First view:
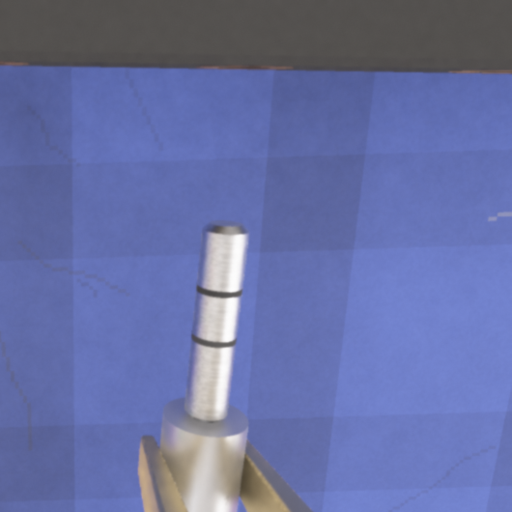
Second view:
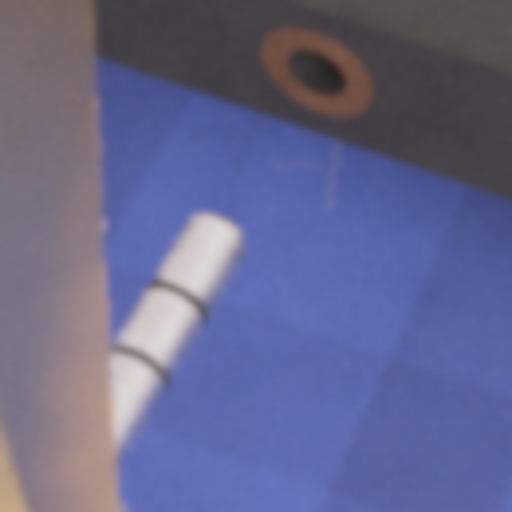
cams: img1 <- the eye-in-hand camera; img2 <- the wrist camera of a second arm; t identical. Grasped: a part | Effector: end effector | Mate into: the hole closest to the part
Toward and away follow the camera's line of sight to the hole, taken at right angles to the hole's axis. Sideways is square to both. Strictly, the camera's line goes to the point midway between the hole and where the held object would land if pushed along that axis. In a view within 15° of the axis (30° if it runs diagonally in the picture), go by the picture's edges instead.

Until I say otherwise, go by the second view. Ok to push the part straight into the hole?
Yes. It's lined up and straight, so slide it straight in.
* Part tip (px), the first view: (226, 223)
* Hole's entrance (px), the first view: (243, 67)
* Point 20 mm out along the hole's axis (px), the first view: (226, 218)
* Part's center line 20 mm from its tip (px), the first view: (211, 355)
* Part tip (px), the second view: (222, 229)
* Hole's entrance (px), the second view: (317, 72)
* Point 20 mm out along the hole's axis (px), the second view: (225, 223)
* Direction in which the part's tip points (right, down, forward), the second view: [0.41, -0.74, 0.54]
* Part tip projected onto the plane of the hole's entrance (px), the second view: (317, 72)
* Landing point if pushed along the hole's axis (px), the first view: (243, 67)
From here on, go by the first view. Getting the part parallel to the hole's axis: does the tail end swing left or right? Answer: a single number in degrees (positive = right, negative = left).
0
